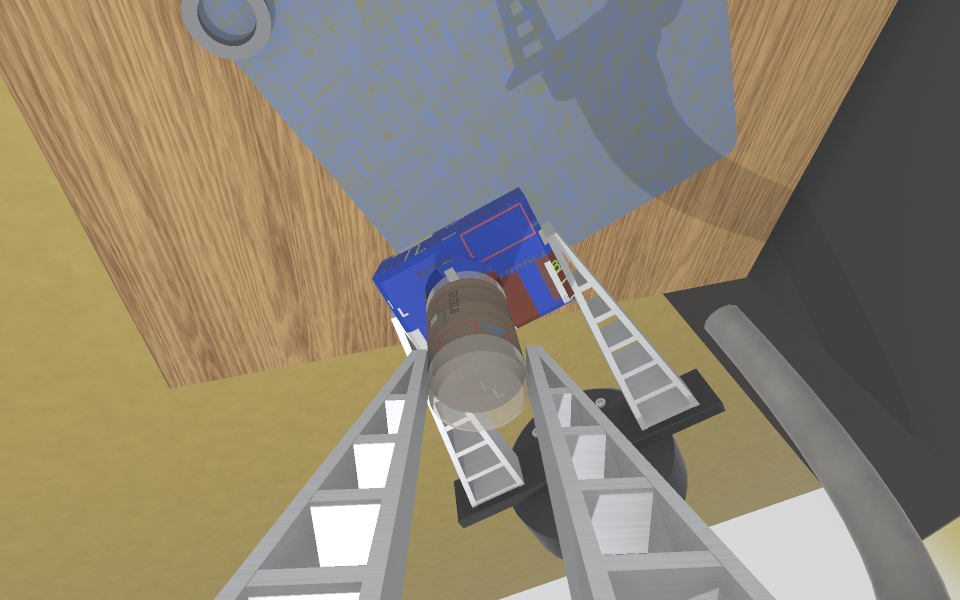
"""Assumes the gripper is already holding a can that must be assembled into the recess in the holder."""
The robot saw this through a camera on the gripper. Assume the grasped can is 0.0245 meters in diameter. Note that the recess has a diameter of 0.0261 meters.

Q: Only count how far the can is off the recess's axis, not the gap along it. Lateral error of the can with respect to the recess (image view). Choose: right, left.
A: Right

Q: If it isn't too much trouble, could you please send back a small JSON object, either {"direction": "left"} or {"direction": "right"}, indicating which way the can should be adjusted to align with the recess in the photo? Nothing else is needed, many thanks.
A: {"direction": "left"}

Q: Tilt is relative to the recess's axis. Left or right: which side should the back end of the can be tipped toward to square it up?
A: Left

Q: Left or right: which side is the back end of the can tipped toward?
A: Right

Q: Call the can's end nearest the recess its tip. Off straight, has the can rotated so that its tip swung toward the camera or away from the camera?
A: Toward the camera

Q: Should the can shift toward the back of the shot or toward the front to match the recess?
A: Toward the back

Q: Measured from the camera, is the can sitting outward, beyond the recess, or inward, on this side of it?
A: Inward

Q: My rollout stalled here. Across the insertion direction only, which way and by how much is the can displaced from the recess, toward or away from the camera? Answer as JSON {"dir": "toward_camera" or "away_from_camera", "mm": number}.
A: {"dir": "toward_camera", "mm": 0.9}
